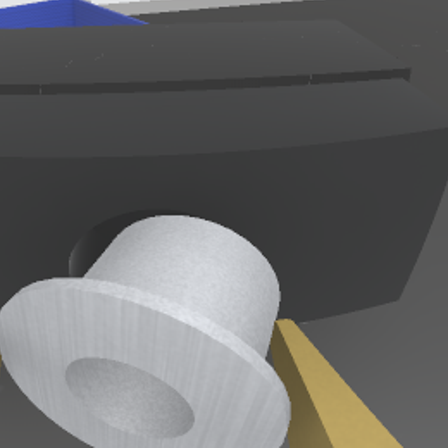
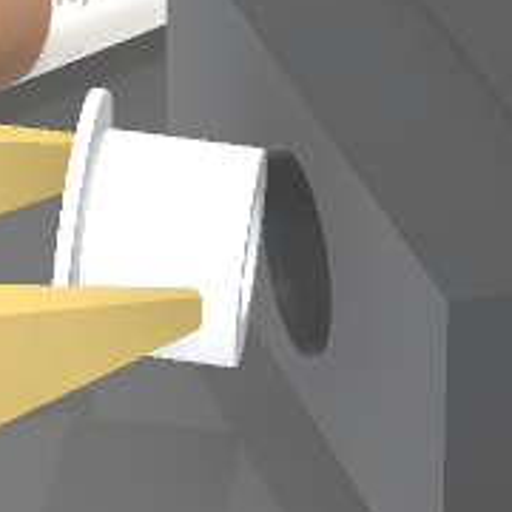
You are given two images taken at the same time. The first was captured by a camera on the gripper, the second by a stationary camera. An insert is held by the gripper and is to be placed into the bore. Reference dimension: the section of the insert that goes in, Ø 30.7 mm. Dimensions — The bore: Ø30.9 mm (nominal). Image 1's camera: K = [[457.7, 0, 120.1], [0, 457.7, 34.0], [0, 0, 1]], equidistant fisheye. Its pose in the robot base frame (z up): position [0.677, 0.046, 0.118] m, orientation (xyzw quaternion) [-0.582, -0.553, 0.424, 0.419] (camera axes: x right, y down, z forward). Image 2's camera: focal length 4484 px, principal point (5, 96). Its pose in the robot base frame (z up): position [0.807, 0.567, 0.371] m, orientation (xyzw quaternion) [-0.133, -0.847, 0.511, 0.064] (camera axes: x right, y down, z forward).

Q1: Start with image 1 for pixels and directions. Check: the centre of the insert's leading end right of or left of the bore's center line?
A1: right

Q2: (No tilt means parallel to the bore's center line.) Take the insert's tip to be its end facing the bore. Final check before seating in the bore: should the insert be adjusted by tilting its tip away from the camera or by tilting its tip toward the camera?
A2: It should be adjusted by tilting its tip 8° toward the camera.

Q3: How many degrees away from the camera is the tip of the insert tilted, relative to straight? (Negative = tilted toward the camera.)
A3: 8°

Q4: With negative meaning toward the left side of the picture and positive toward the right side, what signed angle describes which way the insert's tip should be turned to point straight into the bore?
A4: -24°

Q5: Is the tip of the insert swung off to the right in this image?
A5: Yes.

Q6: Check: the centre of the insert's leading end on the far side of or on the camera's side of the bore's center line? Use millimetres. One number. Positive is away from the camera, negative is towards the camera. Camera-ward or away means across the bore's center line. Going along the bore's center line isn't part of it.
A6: -3.3

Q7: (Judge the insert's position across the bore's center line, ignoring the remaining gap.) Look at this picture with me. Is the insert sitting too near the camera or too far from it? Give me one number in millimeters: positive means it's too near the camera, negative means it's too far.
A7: +3.3 mm
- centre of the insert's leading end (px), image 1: (188, 289)
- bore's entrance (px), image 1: (151, 271)
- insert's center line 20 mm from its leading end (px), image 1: (141, 376)
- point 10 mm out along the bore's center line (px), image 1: (154, 311)
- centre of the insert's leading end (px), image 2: (250, 258)
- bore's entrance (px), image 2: (295, 253)
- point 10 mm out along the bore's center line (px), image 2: (227, 264)
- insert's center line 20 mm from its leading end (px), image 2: (108, 239)
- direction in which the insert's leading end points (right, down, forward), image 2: [0.98, 0.13, -0.12]
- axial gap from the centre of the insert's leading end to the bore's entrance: 8.5 mm
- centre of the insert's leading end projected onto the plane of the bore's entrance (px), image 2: (308, 248)
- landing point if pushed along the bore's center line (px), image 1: (183, 255)

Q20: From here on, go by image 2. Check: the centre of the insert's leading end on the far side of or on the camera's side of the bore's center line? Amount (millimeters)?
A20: camera's side, 6.9 mm

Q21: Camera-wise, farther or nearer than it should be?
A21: Nearer

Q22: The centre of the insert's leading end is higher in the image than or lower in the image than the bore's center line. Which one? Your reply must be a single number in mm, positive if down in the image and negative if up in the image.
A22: -0.4
